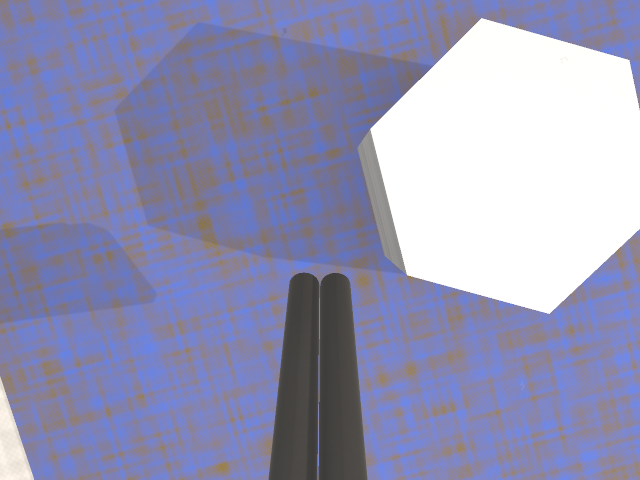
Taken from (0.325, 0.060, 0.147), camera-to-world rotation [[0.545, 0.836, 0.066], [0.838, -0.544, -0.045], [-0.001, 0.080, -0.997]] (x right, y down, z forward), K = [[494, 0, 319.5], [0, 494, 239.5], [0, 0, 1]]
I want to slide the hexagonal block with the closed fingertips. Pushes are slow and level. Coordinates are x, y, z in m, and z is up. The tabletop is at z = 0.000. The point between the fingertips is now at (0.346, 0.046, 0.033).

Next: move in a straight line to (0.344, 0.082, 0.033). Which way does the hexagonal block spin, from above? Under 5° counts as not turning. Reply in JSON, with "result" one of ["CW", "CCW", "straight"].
{"result": "straight"}

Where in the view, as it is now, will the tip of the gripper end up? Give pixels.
(449, 217)

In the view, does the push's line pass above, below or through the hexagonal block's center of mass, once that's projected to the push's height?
Through it

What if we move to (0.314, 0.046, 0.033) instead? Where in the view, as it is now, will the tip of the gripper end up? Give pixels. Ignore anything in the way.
(243, 195)
